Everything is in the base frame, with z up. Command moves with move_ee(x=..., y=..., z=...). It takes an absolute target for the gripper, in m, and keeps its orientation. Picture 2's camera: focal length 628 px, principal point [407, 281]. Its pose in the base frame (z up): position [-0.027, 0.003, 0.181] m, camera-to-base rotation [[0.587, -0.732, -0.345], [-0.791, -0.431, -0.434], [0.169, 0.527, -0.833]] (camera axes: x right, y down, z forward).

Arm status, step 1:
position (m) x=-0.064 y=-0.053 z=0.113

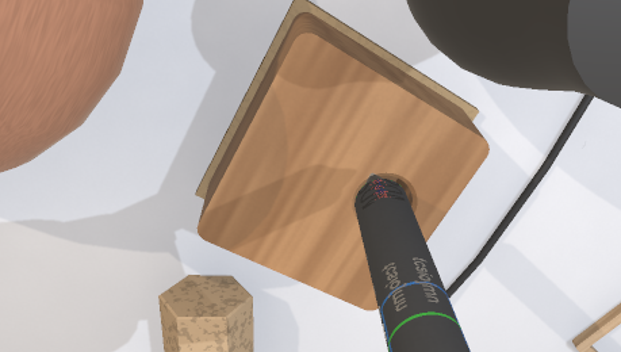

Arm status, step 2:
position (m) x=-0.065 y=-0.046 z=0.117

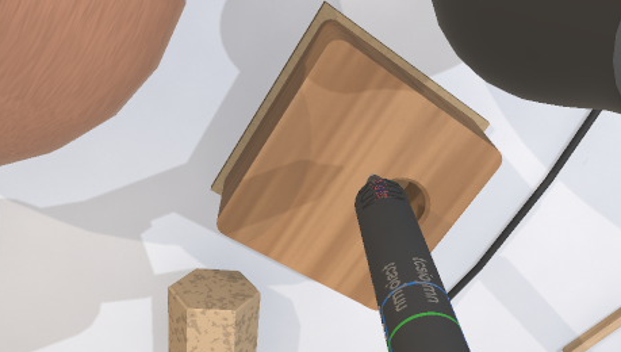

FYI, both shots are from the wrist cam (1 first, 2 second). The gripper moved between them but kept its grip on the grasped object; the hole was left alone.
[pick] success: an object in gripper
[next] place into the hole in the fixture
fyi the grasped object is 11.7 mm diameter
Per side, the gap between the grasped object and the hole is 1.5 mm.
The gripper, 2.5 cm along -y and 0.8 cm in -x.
move_ee(x=-0.073, y=-0.071, z=0.117)
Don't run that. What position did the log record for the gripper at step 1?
x=-0.064 y=-0.053 z=0.113
